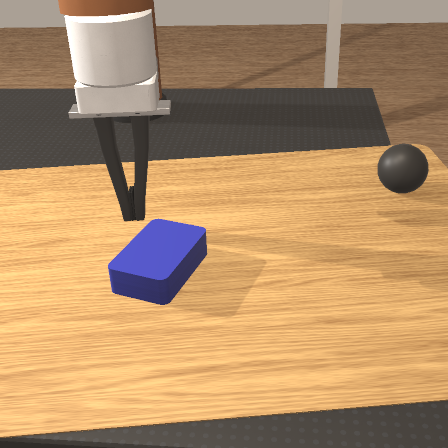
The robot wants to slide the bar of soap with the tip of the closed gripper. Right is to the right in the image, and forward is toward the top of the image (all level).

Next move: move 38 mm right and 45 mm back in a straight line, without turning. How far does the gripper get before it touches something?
About 26 mm
